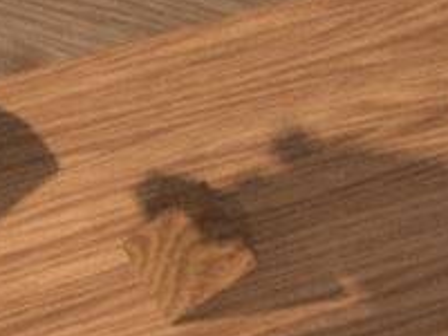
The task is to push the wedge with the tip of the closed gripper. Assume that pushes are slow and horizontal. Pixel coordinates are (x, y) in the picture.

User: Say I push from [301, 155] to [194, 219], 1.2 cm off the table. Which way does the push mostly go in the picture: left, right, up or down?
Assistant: left

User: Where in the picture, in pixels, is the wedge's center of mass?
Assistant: [200, 246]

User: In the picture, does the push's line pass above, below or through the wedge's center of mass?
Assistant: Above it

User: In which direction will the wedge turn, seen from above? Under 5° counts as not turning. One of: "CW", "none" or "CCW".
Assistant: CCW
